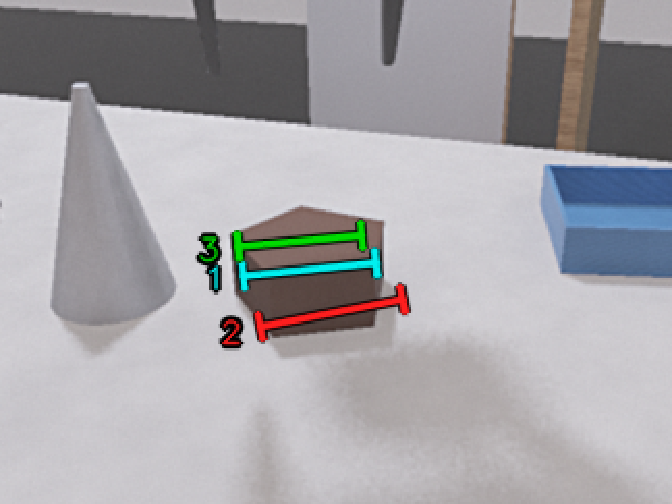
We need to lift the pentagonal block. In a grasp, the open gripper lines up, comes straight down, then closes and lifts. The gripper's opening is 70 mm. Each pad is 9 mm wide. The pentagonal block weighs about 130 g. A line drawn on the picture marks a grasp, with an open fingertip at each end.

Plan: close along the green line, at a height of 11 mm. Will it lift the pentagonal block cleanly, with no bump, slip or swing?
No
